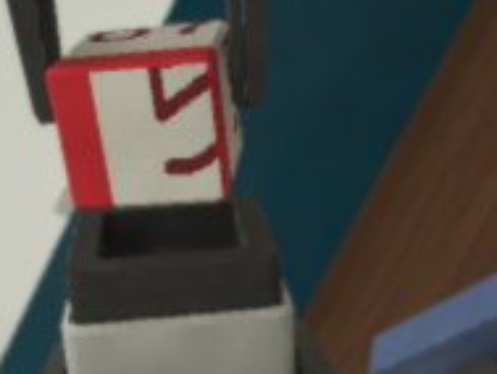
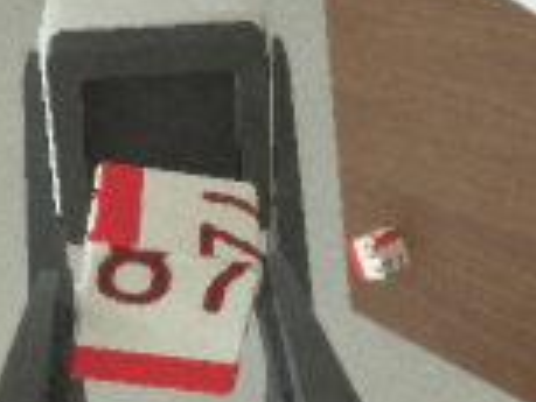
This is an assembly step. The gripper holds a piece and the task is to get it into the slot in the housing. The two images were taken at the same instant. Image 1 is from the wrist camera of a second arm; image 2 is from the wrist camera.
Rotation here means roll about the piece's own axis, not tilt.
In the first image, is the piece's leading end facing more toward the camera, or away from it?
away

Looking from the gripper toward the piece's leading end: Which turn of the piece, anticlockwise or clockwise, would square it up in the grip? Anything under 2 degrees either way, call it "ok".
anticlockwise
